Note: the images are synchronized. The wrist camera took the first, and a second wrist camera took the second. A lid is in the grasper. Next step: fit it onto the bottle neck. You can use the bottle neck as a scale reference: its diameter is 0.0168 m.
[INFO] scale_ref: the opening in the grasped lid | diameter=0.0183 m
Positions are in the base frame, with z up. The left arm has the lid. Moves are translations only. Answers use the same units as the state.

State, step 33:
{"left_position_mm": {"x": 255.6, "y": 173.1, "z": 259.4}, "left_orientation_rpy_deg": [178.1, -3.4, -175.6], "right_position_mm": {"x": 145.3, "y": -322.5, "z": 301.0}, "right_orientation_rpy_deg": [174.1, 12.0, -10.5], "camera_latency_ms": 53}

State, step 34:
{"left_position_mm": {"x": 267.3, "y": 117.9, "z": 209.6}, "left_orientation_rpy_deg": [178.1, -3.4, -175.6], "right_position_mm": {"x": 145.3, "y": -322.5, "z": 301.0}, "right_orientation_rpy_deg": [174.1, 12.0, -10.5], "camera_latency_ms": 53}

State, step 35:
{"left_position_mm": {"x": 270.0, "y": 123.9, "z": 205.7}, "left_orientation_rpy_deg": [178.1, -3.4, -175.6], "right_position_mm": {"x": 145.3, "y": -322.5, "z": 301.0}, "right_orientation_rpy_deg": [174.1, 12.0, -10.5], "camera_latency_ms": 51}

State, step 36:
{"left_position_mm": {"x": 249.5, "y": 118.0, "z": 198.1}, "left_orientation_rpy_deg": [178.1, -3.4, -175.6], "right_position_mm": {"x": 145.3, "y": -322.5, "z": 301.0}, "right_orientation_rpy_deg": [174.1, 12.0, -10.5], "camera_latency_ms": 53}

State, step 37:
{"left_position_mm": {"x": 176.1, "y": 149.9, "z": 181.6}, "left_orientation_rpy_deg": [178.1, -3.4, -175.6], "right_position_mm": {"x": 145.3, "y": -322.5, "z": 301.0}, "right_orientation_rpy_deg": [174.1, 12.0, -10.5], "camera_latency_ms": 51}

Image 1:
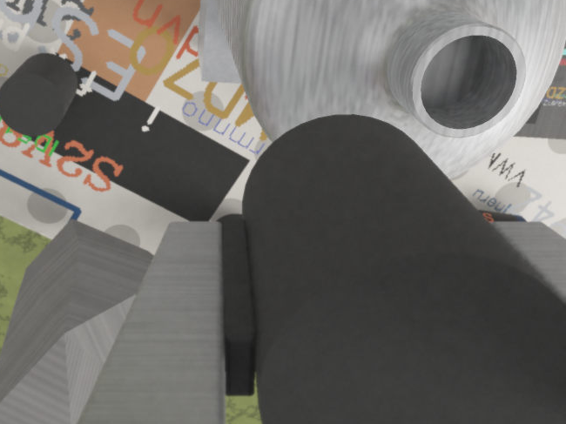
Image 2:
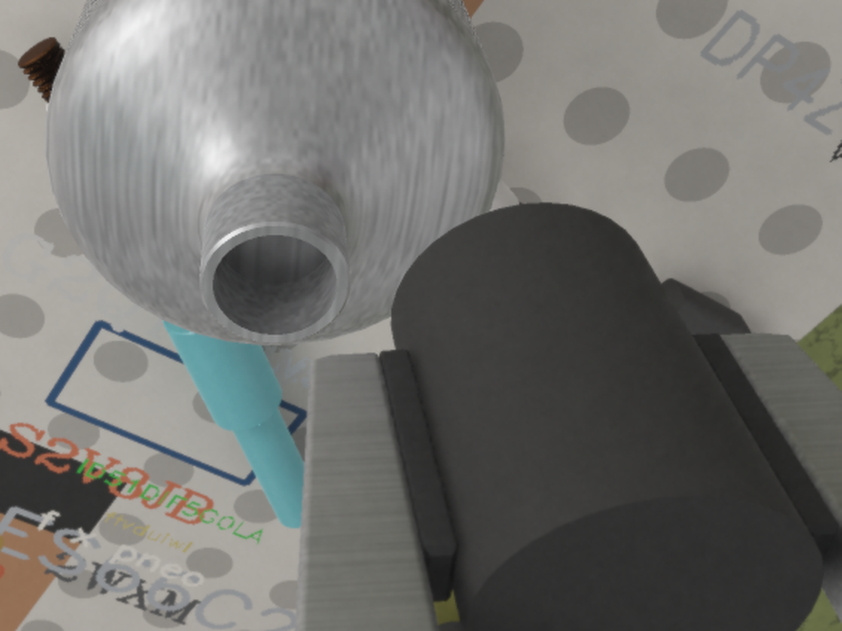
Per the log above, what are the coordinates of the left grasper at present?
{"x": 176.1, "y": 149.9, "z": 181.6}

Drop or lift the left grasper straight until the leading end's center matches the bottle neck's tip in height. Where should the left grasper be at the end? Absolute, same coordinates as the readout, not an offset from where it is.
{"x": 176.1, "y": 149.9, "z": 164.7}

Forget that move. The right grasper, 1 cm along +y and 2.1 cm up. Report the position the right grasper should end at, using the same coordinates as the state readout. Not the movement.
{"x": 145.3, "y": -312.5, "z": 322.0}
